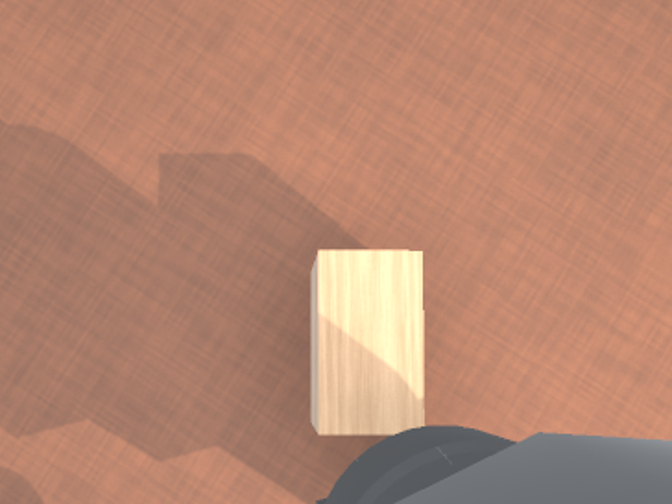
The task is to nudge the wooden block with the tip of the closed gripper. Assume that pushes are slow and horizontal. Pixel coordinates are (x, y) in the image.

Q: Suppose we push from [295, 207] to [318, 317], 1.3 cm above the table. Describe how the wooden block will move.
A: It slides, and turns counterclockwise by about 15° (seen from above).
